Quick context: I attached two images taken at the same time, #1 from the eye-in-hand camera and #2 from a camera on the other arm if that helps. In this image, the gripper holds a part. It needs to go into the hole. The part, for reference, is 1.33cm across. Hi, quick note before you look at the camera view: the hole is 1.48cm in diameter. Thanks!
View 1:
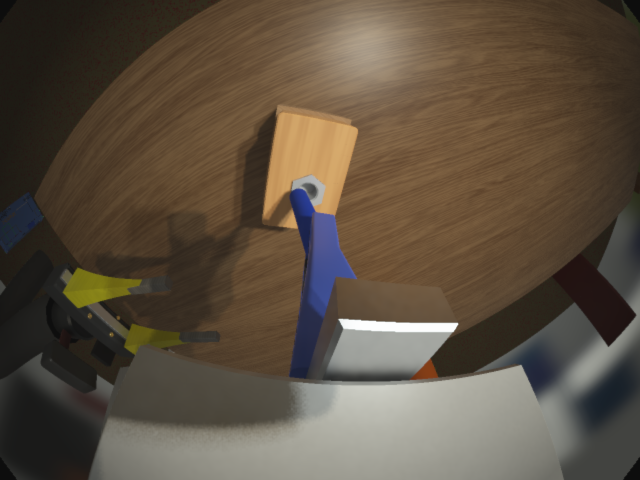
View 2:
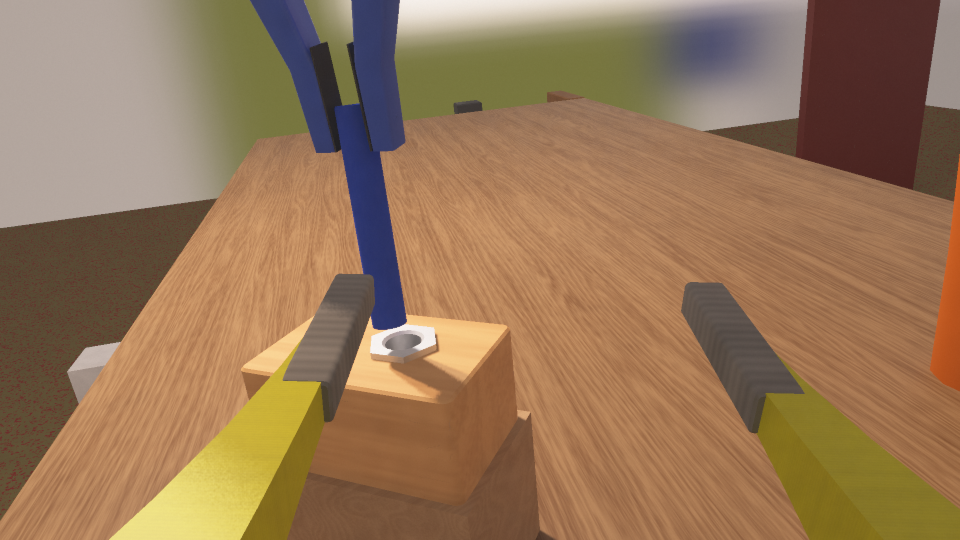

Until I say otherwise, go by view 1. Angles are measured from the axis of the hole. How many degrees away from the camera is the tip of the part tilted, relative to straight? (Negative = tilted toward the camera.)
2.4°

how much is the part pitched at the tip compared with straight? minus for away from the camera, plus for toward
-2.4°

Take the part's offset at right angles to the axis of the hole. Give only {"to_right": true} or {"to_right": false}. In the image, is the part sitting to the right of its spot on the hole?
{"to_right": false}

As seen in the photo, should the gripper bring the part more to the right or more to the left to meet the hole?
It should bring it more to the right.

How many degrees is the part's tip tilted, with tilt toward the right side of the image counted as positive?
-6.2°

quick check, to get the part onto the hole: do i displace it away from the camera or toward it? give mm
away from the camera, 2 mm
